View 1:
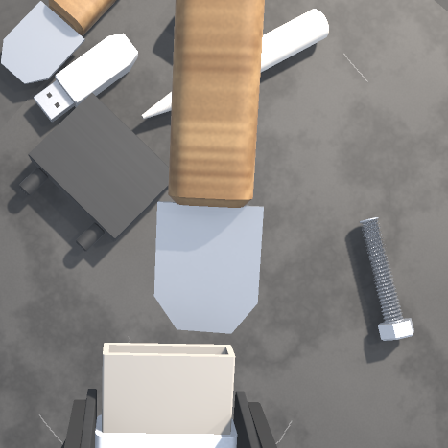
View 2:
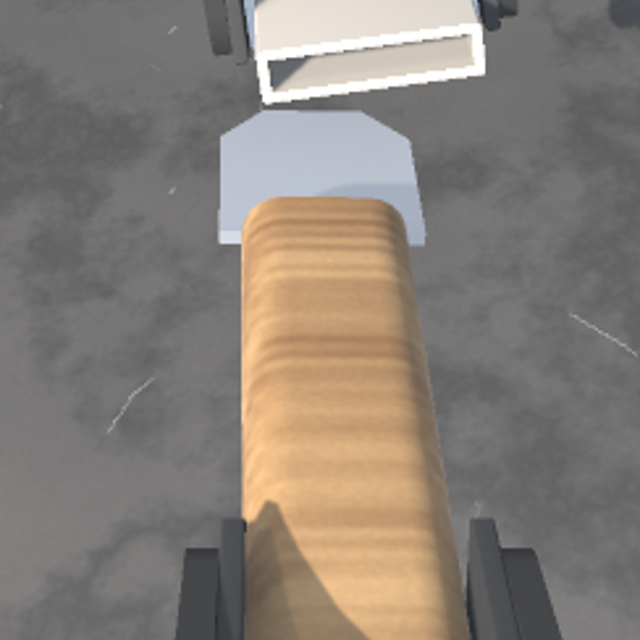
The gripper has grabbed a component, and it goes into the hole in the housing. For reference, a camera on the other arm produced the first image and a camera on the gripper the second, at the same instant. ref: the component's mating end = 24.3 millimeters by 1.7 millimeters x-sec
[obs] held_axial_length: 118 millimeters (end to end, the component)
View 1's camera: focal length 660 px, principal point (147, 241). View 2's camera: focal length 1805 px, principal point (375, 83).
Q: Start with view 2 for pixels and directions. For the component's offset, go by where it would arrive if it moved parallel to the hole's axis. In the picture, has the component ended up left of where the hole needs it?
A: Yes
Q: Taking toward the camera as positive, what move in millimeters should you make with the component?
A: 4.9 mm
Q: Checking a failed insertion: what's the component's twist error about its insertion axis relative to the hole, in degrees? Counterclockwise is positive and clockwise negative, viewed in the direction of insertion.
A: -10°
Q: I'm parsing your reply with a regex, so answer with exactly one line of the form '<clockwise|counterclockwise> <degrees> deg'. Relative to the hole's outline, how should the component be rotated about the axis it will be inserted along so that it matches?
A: counterclockwise 10 deg
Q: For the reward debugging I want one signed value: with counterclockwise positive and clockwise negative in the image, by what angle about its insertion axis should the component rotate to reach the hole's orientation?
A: 10°
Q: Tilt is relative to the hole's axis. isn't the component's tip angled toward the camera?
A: yes
